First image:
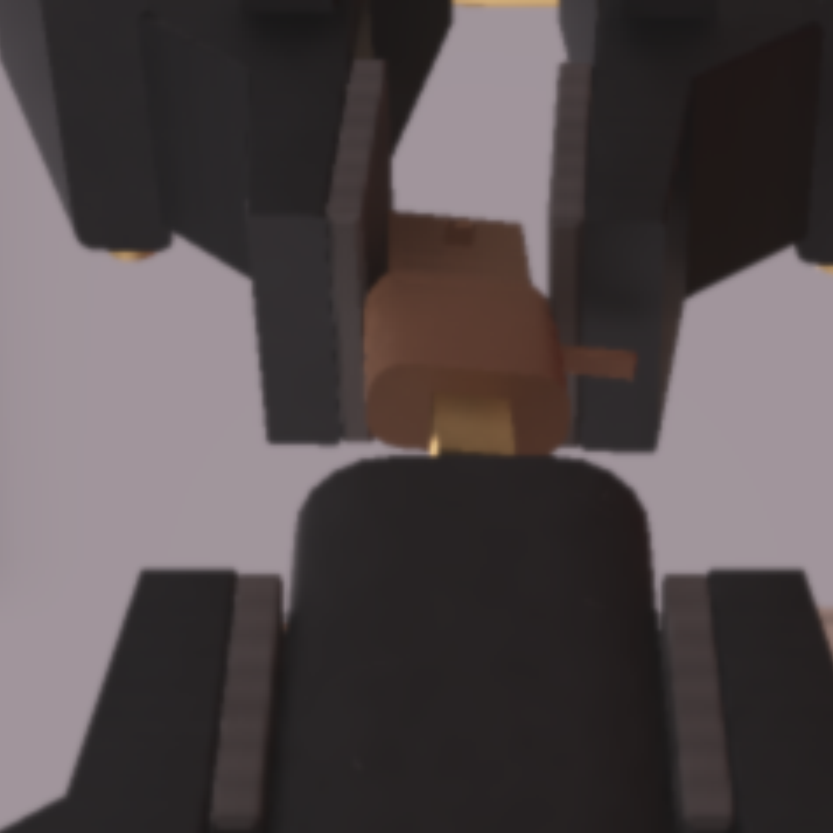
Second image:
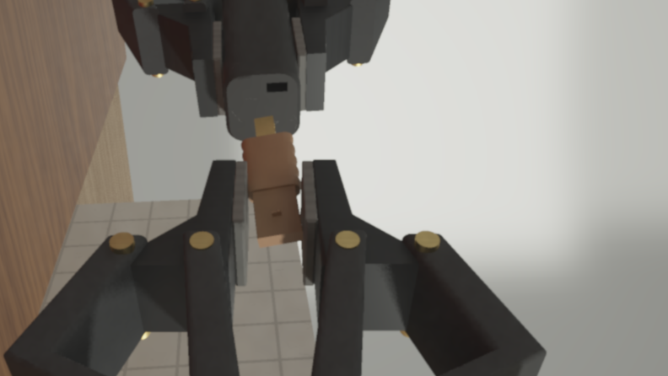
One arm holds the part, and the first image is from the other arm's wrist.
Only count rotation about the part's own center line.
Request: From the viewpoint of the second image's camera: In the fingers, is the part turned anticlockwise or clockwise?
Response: Anticlockwise
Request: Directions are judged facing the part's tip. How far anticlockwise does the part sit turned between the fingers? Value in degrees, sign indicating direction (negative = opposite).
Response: -7
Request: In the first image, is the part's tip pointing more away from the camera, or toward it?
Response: Toward
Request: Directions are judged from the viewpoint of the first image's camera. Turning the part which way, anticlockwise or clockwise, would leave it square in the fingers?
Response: Anticlockwise
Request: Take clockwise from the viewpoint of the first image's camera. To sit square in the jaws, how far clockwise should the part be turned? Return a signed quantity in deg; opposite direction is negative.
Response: -7
